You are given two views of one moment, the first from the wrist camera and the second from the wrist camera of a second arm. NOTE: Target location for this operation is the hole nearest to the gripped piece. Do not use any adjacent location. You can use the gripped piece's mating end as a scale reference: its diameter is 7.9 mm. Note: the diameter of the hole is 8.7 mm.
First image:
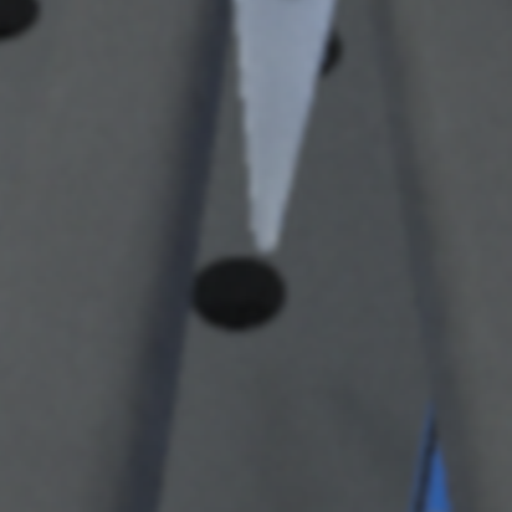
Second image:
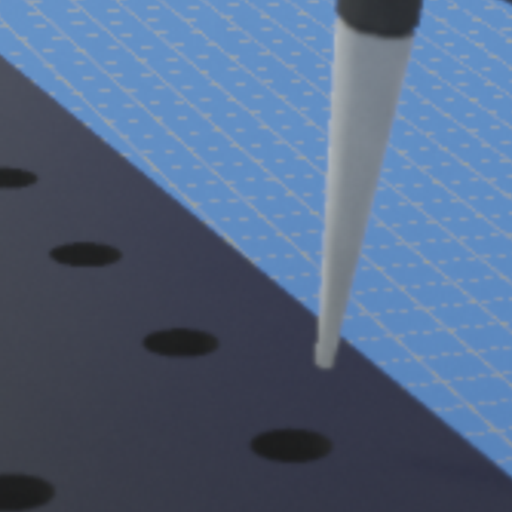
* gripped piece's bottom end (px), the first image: (265, 242)
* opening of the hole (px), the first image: (237, 293)
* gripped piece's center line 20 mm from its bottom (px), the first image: (276, 100)
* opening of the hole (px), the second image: (291, 445)
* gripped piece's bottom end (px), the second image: (324, 364)
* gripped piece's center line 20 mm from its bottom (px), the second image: (351, 189)
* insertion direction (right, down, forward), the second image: [-0.12, 0.92, 0.37]
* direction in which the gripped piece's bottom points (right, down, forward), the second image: [-0.22, 0.90, 0.37]
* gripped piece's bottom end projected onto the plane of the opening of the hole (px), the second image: (321, 445)
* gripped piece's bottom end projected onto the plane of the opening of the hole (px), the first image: (266, 308)

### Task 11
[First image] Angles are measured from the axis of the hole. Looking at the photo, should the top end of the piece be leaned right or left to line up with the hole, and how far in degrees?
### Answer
Left, 3°

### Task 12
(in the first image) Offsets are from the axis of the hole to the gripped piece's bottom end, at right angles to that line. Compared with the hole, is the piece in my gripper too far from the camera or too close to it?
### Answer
It's too close to the camera.

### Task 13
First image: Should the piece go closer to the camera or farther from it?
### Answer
Farther

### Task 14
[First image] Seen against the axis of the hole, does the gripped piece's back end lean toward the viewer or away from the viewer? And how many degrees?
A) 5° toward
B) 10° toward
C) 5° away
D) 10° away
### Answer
A

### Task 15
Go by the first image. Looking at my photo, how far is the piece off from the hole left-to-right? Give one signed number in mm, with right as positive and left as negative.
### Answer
+2.5 mm

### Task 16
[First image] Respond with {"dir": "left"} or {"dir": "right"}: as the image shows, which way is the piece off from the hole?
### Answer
{"dir": "right"}
